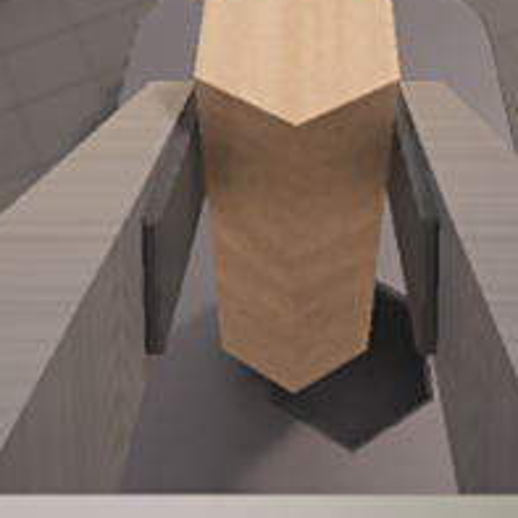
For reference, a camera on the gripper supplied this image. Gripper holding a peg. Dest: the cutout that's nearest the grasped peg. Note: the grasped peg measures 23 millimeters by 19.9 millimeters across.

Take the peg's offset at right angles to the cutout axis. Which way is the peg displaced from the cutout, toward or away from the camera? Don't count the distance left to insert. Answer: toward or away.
away
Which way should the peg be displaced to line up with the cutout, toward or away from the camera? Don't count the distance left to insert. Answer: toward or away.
toward
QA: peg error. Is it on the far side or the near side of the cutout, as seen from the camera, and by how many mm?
Far side, 3 mm
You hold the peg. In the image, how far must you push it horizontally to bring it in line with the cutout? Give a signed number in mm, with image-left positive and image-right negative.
-8 mm
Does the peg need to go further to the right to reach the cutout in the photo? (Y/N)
Y
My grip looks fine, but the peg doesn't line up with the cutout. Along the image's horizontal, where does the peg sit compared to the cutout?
To the left of it.
